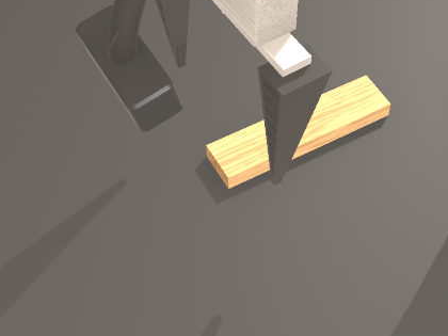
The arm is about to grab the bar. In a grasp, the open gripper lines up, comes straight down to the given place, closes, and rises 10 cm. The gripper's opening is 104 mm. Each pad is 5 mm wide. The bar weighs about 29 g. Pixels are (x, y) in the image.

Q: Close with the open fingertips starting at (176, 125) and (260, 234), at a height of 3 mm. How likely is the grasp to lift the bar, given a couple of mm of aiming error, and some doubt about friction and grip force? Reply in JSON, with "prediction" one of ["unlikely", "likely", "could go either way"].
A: {"prediction": "could go either way"}
